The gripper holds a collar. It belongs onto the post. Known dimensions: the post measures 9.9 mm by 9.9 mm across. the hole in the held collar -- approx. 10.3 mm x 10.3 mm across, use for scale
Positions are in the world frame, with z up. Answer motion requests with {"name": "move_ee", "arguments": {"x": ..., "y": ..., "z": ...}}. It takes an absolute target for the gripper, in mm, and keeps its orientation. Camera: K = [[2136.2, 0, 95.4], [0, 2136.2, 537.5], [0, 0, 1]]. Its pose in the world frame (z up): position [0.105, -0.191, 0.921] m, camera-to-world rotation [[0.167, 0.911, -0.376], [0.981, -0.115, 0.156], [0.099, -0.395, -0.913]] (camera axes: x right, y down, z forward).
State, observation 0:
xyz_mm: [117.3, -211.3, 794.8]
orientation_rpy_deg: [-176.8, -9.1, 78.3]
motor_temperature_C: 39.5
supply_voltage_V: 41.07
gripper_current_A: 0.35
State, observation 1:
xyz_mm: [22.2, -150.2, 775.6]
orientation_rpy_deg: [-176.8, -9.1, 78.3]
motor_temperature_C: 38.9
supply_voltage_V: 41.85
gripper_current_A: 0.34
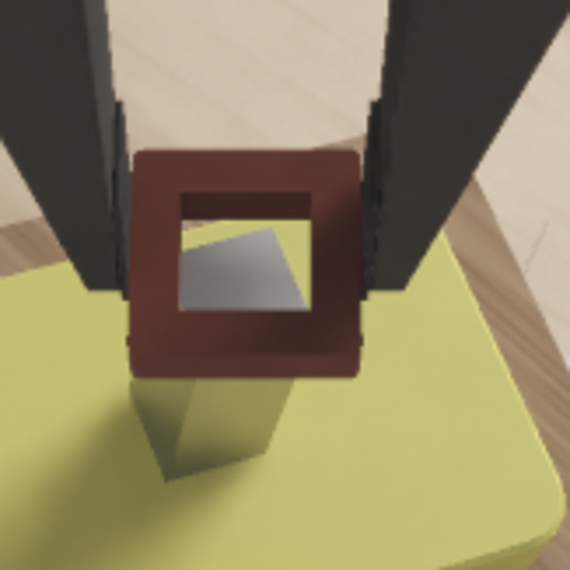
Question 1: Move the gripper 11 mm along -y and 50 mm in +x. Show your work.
Now at [22.2, -150.2, 775.6]
Move by [50.0, -11.0, 0.0]
x: 22.2 + 50.0 = 72.2
y: -150.2 - 11.0 = -161.2
z: 775.6 + 0.0 = 775.6
Answer: {"name": "move_ee", "arguments": {"x": 72.2, "y": -161.2, "z": 775.6}}

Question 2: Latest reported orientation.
[-176.8, -9.1, 78.3]

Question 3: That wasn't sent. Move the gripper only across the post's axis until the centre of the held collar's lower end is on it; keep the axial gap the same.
{"name": "move_ee", "arguments": {"x": 21.5, "y": -150.0, "z": 775.6}}
